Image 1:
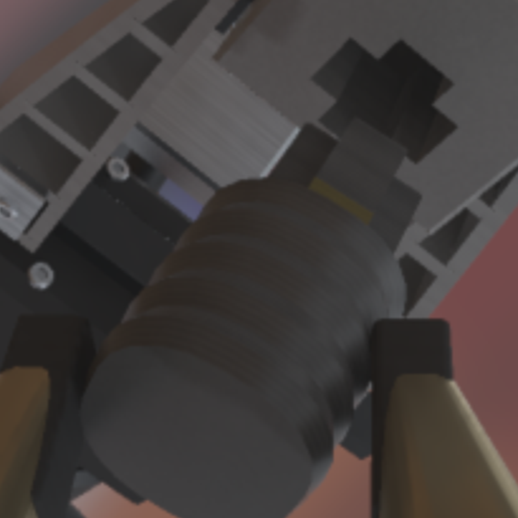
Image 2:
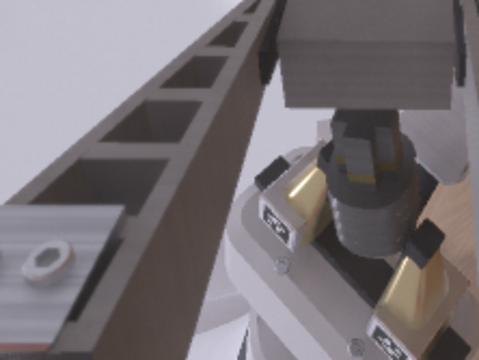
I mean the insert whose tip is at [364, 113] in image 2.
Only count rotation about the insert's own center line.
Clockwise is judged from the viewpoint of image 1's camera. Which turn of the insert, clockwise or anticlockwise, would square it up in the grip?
Anticlockwise
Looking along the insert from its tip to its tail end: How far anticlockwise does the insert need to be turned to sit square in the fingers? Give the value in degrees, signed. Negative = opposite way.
-28
